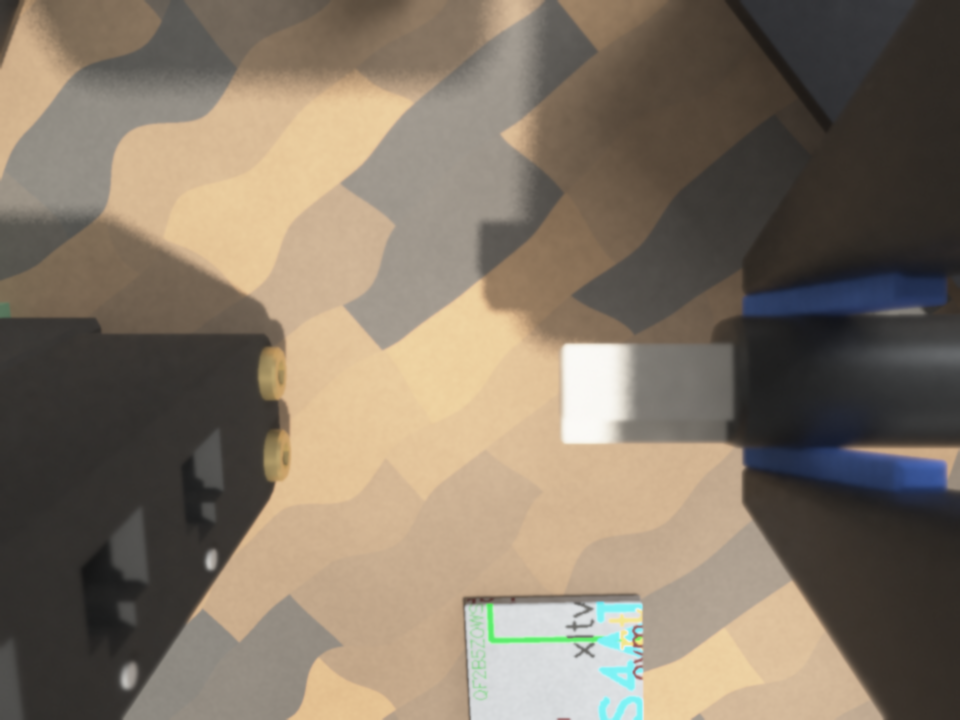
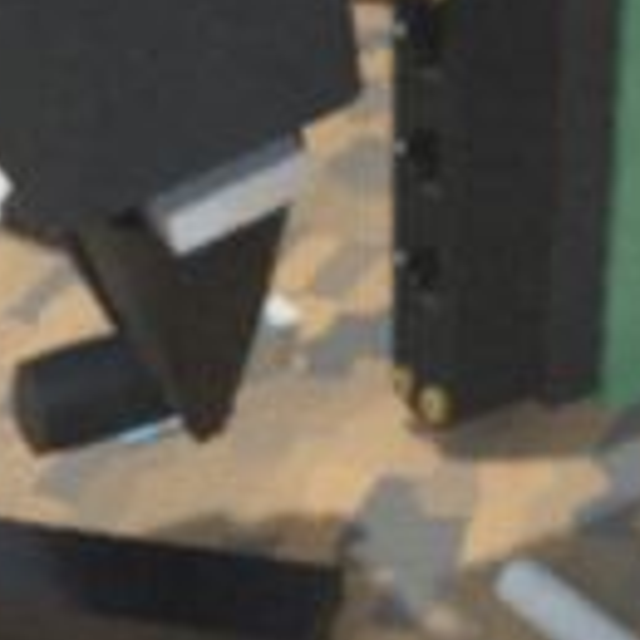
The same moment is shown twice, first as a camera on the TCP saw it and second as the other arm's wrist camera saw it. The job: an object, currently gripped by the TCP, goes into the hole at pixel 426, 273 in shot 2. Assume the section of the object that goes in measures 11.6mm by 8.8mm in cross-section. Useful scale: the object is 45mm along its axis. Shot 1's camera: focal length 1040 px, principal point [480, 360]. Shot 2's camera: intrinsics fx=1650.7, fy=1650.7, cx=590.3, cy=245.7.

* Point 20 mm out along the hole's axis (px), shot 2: [333, 299]
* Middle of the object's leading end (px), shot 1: [560, 382]
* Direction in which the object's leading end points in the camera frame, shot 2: [0.76, -0.23, 0.61]
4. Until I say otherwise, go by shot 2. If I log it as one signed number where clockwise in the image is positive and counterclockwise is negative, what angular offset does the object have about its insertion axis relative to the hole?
15°
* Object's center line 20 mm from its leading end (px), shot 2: [179, 365]
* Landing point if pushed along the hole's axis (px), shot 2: [460, 283]
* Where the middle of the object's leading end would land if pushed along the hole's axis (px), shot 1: [188, 380]
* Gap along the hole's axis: 35.2 mm
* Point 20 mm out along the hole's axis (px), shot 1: [404, 481]
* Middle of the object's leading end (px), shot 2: [289, 332]
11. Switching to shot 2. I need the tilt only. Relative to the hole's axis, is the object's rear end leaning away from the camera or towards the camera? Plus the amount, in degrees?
0°
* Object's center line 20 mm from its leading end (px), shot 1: [778, 381]
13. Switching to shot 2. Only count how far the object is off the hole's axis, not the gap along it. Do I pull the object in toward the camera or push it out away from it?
Push it out away from the camera, 10.4 mm.
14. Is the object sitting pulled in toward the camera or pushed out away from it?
Pulled in toward the camera, 10.4 mm.
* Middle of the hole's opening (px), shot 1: [203, 479]
